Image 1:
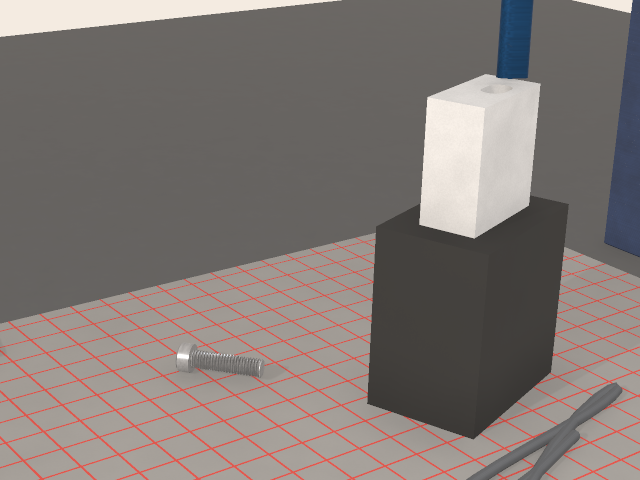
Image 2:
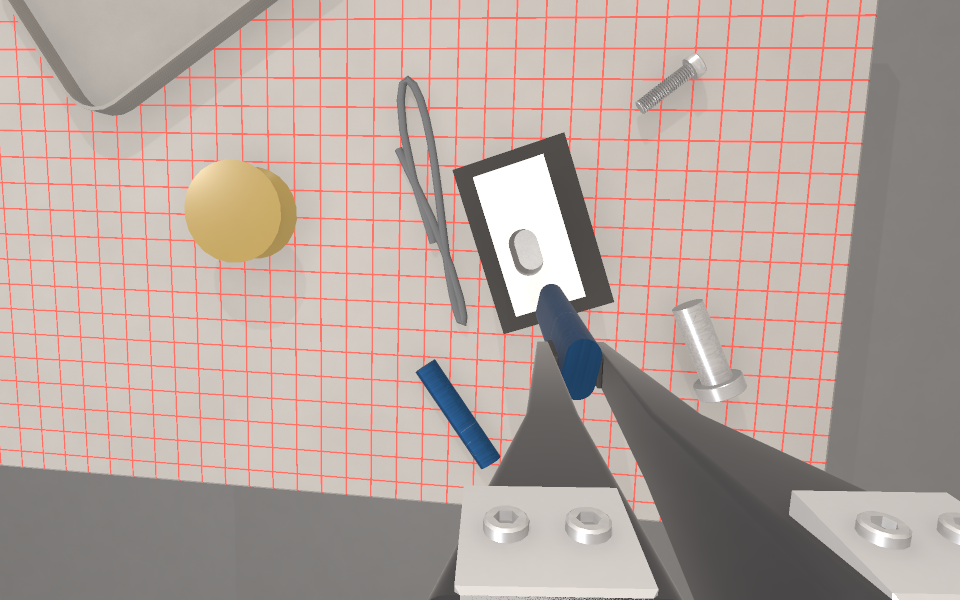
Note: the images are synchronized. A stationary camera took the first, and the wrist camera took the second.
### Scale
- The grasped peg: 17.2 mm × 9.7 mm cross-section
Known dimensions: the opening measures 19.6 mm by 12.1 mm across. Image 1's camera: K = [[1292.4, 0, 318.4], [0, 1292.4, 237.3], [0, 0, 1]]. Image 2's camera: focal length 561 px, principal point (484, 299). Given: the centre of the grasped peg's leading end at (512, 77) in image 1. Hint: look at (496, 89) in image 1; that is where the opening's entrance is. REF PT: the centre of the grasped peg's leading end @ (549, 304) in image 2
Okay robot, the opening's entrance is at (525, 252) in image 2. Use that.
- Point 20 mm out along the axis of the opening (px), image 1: (500, 48)
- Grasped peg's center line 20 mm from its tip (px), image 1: (514, 37)
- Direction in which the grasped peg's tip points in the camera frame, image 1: [-0.03, 0.97, 0.24]
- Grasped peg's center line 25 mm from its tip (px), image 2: (555, 317)
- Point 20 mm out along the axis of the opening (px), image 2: (523, 254)
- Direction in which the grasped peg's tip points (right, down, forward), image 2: [0.02, -0.20, 0.98]
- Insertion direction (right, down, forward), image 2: [0.11, -0.12, 0.99]
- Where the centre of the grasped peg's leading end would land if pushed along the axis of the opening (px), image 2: (549, 303)
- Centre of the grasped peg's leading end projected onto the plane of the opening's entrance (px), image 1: (511, 79)
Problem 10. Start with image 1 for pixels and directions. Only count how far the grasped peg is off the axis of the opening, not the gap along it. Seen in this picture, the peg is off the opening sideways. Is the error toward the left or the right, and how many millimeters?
Toward the right, 7.0 mm
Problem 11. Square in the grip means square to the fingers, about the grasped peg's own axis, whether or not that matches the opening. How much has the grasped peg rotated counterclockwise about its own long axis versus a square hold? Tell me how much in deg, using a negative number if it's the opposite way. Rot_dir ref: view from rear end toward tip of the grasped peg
-10.9
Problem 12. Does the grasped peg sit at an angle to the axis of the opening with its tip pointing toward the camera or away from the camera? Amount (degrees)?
Toward, 7.1 degrees
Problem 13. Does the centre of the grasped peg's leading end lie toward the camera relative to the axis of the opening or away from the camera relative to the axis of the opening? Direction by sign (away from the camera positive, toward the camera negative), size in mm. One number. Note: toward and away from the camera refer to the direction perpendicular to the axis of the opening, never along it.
22.3
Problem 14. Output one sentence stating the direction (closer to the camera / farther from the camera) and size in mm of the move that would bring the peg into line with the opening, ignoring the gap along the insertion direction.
Move it 22.3 mm closer to the camera.
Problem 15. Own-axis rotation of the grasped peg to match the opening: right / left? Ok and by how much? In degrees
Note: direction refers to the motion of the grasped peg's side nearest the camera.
Right, 29.1 degrees
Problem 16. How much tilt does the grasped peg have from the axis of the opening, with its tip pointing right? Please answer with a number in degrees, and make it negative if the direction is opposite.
0.9
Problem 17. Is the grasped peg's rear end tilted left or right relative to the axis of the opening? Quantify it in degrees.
Left, 0.9 degrees
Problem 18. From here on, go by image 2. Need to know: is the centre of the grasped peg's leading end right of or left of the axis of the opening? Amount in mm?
Right, 9.9 mm
